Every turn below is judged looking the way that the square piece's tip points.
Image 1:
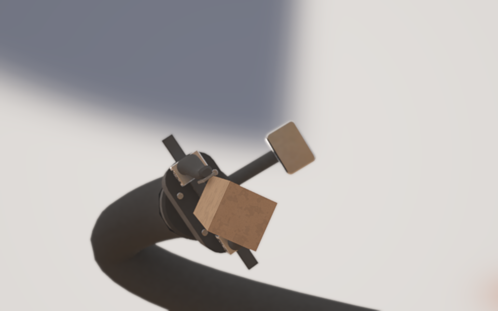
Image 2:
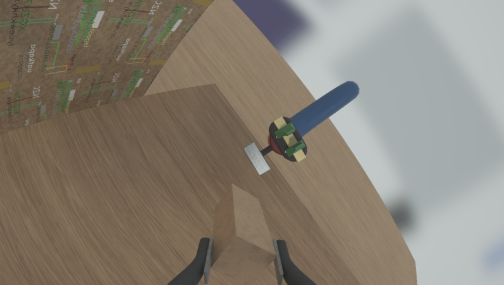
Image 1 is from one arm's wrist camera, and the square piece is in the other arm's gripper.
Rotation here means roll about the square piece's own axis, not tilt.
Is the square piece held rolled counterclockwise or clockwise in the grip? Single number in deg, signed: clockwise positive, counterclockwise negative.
31.7

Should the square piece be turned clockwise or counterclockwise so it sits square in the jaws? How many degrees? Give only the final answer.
31.7° counterclockwise

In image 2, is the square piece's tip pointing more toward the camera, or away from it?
away
